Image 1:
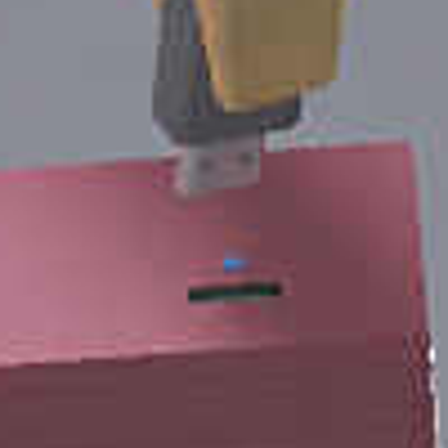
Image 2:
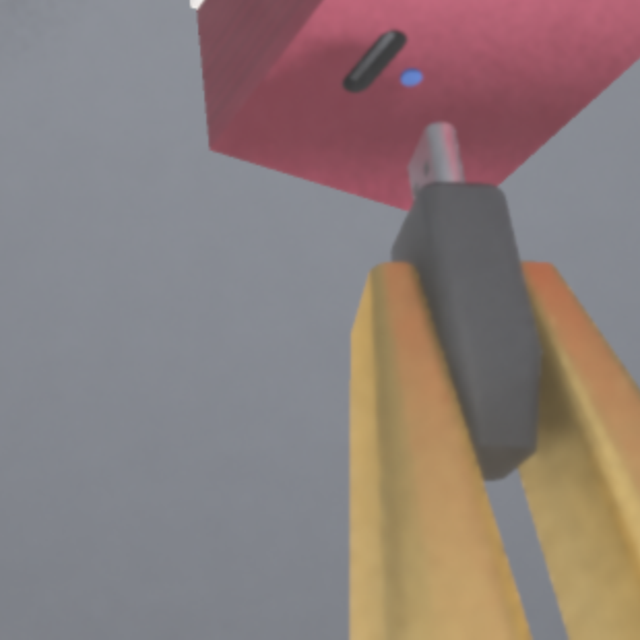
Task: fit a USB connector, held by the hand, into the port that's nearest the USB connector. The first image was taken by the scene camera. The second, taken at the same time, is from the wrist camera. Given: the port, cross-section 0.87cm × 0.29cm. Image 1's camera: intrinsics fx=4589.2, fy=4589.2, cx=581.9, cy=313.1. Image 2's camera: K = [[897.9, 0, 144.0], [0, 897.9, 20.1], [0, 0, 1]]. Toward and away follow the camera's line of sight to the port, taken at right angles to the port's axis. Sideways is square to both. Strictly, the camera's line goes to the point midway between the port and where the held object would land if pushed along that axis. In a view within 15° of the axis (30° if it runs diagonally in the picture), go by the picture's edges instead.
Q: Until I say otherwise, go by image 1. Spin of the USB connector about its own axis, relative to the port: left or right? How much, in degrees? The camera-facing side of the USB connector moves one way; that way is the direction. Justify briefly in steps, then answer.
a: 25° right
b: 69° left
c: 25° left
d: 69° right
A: Across its tip, its midline runs from (176, 191) to (257, 177)
Matched to the port, that would run from (172, 181) to (261, 188)
So it's rolled about 25° right
Answer: a
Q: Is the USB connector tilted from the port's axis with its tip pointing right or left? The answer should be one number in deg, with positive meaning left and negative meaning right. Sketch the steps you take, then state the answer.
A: Tip at (217, 184)
10 mm back along its center line: (228, 92)
If it were straight, that would be at (208, 93)
The difference has a component of 19.9 px right
At about 11.14 px/mm, that's 19.9 / 11.14 = 1.8 mm
Its back end leans asin(1.8 / 10) = 10° that way, so its tip points left
Answer: 10
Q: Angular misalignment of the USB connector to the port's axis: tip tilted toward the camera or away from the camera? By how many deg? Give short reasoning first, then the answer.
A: Tip at (217, 184)
10 mm back along its center line: (228, 92)
If it were straight, that would be at (208, 93)
The difference has a component of 0.3 px away from the camera
At about 6.1 px/mm, that's 0.3 / 6.1 = 0.0 mm
Its back end leans asin(0.0 / 10) = 0° that way
Answer: 0°
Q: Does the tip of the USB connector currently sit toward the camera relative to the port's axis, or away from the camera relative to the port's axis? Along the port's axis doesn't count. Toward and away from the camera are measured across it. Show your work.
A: Image 1: tip at (217, 184), port at (234, 292)
Image 2: tip at (430, 146), port at (374, 62)
Let g be the gap along the axis, d the offset away from image 1's camera, and s the offset to the right in image 1
s ≈ -0.6 mm
In image 1 it looks 10.0 mm out along the axis: 0.81 g + 0.58 d = 10.0
In image 2 it looks 2.5 mm across the axis (right is positive): 0.72 d - 0.7 s = 2.5
Solving: g = 10.3 mm, d = 2.9 mm
Answer: Away
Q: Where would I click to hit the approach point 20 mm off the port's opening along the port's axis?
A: (217, 112)
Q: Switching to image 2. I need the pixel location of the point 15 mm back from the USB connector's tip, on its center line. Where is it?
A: (460, 314)
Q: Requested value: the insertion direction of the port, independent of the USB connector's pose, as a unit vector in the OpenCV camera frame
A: [-0.01, -0.65, 0.76]
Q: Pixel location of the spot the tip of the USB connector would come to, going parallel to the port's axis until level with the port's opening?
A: (402, 65)
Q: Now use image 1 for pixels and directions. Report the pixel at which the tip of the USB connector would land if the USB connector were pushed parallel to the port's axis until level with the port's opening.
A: (226, 276)
